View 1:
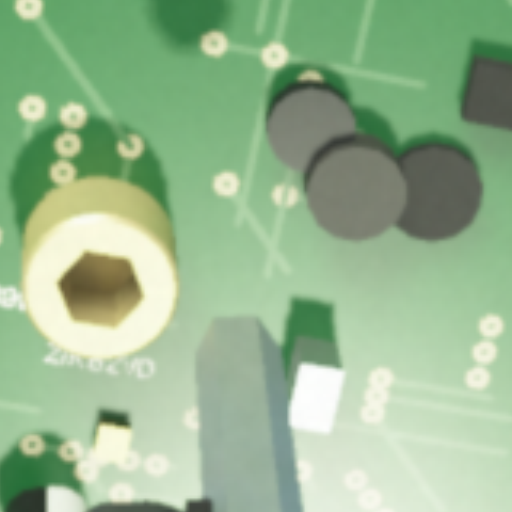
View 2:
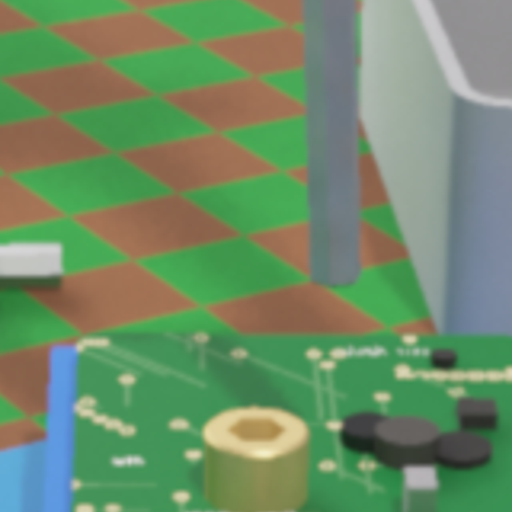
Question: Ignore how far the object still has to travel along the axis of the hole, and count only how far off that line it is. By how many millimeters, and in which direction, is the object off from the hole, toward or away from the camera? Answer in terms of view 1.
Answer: 1.9 mm toward the camera
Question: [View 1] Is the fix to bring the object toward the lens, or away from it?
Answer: Away from the lens, 1.9 mm.
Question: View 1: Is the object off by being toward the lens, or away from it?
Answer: Toward the lens, 1.9 mm.
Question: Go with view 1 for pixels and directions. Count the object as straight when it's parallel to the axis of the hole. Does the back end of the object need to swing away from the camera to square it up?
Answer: Yes
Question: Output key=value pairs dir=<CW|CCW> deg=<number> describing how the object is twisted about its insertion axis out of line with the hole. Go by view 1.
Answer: dir=CCW deg=15
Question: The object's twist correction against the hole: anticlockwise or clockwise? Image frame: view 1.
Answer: The twist correction is clockwise.
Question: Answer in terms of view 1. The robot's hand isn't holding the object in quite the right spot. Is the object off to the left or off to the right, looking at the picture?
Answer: It's off to the right.
